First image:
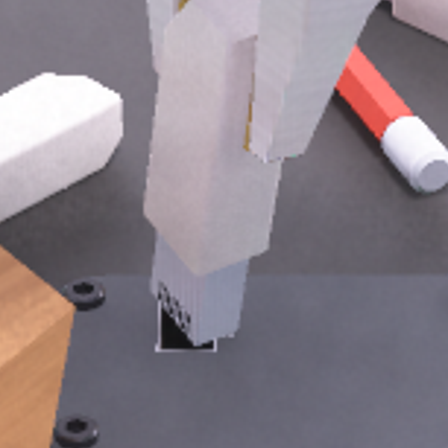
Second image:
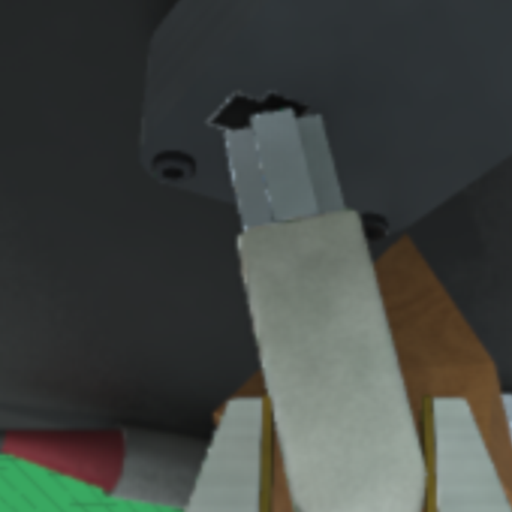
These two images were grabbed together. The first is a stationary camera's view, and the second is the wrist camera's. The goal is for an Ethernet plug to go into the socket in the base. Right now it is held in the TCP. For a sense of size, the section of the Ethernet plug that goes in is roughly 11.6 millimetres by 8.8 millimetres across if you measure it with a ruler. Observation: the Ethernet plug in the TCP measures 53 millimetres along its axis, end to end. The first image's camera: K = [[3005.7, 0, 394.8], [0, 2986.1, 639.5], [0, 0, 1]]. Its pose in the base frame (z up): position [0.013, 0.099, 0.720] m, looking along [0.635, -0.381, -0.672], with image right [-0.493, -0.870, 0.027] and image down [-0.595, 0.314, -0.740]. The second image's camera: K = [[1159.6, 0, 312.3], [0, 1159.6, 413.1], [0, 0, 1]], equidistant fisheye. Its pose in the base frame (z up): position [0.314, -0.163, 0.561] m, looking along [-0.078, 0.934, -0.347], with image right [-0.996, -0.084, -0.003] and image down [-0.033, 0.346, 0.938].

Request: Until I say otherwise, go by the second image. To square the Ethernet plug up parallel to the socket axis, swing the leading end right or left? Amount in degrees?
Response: 12 degrees right

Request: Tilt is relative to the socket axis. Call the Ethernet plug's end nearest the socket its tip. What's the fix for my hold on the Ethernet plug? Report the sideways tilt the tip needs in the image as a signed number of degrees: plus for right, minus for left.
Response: 12°

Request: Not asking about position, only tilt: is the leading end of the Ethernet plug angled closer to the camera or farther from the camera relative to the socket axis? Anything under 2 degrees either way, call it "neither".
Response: neither

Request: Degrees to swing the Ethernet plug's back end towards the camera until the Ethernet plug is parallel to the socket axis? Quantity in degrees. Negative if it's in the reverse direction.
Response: -1

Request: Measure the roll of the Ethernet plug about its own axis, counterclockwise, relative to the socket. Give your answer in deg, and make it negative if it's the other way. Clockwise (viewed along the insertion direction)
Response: +33

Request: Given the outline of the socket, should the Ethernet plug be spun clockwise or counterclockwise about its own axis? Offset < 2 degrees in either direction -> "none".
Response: clockwise
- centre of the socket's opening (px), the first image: [187, 323]
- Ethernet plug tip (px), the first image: [193, 311]
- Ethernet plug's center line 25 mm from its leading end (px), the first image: [212, 176]
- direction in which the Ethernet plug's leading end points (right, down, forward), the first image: [-0.15, 0.60, 0.78]
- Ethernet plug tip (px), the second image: [273, 137]
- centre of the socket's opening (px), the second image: [266, 122]
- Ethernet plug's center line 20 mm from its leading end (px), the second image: [307, 279]
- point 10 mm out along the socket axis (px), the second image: [264, 191]
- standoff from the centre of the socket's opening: 0.002 m
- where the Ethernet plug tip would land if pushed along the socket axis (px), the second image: [273, 120]
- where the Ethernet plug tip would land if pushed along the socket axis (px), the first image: [193, 326]
